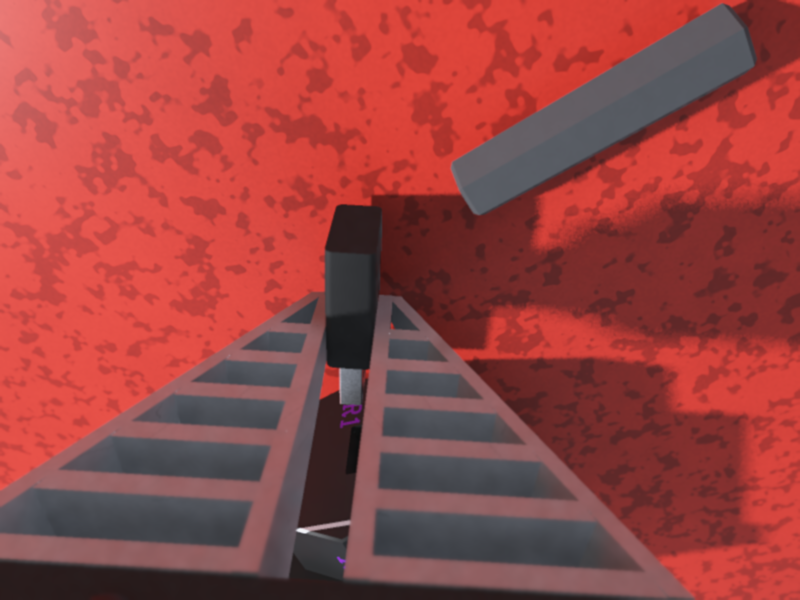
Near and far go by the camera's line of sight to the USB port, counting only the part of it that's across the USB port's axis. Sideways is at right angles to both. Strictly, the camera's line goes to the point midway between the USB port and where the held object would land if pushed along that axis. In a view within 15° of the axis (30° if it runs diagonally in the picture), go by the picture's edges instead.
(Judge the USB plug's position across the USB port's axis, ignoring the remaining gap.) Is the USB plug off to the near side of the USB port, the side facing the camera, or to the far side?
far

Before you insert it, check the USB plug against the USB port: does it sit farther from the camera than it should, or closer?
Farther

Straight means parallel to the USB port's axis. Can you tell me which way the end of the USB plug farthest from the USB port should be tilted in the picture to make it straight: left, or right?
Left

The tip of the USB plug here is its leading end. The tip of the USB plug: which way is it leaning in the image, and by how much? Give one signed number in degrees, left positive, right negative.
19°

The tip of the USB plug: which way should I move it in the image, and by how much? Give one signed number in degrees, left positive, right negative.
-19°

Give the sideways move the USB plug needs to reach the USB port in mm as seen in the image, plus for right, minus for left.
-5 mm

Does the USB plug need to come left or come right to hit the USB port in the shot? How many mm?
Left, 5 mm

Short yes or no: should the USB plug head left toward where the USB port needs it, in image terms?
Yes

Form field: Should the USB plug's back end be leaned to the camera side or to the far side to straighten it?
The back end should be leaned 8° to the far side.
